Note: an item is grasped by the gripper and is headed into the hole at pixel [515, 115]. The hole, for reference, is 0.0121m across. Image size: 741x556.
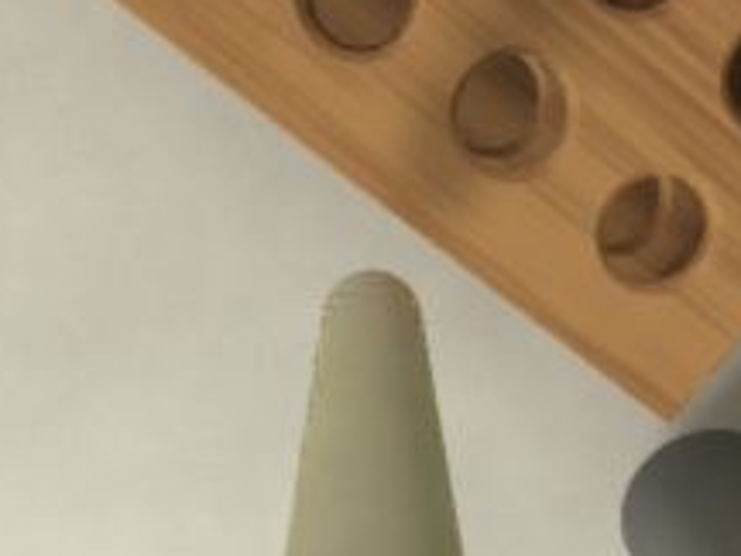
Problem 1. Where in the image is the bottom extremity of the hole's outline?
(513, 174)
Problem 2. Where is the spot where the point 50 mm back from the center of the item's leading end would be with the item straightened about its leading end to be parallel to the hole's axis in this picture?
(373, 484)
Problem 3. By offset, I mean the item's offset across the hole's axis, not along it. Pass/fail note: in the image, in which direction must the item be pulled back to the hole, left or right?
Right
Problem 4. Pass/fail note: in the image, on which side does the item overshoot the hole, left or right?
Left
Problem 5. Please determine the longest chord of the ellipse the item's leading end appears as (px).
90 px
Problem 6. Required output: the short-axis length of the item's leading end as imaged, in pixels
88 px
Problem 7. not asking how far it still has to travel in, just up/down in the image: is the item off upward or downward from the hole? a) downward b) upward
a
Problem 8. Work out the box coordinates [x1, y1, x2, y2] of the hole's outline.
[458, 55, 571, 174]
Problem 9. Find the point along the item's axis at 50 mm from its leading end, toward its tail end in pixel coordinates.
(373, 484)
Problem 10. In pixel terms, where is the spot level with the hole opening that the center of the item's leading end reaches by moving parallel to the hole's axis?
(371, 295)
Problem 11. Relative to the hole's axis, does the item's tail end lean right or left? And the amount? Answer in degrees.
0 deg
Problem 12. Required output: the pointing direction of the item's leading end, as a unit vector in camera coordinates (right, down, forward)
[-0.01, -0.36, 0.93]
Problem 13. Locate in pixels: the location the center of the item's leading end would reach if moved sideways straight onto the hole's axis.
(527, 124)
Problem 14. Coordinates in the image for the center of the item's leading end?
(371, 318)
